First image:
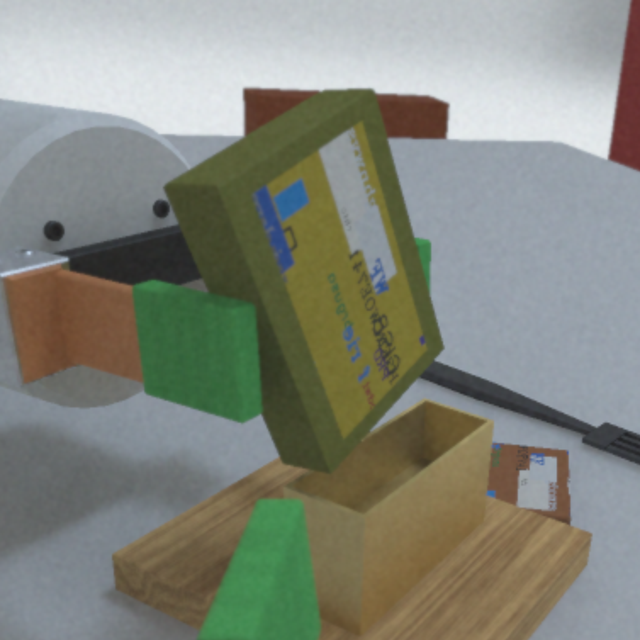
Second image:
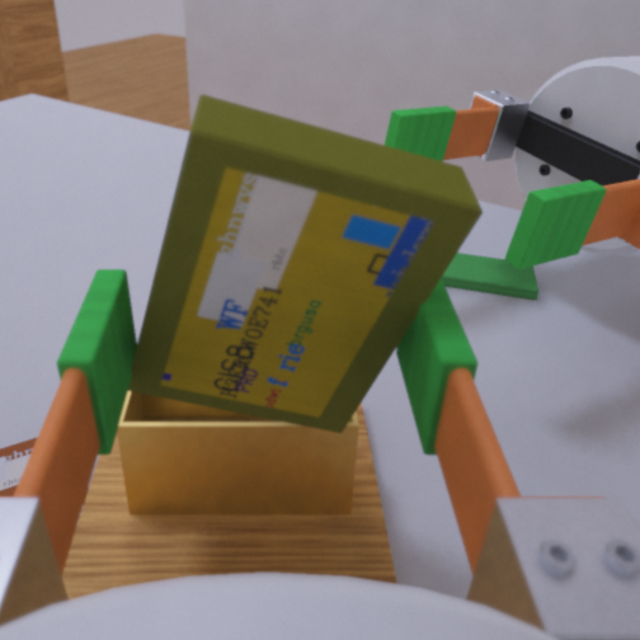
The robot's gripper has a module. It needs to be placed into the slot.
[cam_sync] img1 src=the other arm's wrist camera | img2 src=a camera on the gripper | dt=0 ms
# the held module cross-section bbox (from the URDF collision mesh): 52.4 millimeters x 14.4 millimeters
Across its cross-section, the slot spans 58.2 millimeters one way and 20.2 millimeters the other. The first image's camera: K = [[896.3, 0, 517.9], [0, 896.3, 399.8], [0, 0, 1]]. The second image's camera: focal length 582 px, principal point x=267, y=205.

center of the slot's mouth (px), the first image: x=398, y=450
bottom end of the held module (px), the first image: x=369, y=404
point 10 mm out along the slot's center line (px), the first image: x=400, y=415
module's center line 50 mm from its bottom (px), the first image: x=307, y=223
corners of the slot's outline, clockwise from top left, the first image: x=291, y=486, x=425, y=400, x=488, y=421, x=363, y=514
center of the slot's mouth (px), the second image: x=239, y=393
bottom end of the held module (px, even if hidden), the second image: x=238, y=388
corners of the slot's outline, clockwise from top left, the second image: x=138, y=367, x=343, y=367, x=353, y=422, x=122, y=422
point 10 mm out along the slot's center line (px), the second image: x=238, y=364
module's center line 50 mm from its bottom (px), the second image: x=302, y=236
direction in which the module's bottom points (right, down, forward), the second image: [-0.28, 0.78, 0.56]
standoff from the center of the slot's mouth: 10 mm
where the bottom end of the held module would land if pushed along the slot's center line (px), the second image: x=238, y=419
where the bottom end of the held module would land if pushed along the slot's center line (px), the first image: x=368, y=440
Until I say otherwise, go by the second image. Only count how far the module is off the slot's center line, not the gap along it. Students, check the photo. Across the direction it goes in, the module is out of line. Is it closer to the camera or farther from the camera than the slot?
Closer
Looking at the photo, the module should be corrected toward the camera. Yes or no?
No
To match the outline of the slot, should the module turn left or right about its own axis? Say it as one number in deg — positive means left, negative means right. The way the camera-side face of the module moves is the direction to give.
0
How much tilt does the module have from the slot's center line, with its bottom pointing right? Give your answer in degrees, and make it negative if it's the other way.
-16
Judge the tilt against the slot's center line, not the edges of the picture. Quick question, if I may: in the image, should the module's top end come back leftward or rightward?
It should come back 16° leftward.
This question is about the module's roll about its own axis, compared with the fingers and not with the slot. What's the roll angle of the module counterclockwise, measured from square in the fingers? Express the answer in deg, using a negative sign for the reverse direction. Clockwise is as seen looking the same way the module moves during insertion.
-1
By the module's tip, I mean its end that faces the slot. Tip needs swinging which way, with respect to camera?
Toward the camera.
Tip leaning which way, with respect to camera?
Away from the camera.
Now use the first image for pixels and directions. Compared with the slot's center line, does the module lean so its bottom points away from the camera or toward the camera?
away
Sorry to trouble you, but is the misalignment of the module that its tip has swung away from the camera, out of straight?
Yes
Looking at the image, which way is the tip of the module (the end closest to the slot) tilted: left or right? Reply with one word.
right
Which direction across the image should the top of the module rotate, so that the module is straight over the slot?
Right
